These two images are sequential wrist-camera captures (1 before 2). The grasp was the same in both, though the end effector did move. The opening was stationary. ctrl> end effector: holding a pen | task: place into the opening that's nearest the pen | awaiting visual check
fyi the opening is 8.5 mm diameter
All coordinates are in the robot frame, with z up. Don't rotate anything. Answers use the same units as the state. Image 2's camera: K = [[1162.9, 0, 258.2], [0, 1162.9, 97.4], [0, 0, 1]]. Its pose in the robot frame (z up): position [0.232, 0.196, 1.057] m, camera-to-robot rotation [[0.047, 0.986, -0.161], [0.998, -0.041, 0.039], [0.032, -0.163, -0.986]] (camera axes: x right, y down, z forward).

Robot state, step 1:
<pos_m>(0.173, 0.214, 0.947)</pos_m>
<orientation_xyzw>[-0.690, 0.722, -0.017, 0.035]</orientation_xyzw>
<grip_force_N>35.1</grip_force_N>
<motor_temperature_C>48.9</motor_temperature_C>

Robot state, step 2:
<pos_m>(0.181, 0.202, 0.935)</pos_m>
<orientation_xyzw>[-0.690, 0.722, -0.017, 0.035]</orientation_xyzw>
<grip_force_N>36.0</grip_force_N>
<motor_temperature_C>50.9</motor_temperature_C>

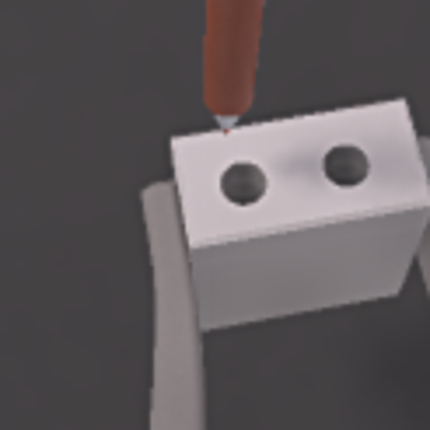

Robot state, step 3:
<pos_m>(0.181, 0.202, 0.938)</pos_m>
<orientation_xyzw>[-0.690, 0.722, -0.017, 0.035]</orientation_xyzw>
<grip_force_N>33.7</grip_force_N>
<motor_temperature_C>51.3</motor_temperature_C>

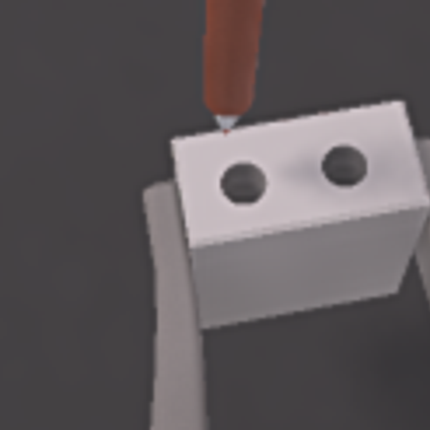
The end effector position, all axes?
(0.181, 0.202, 0.938)
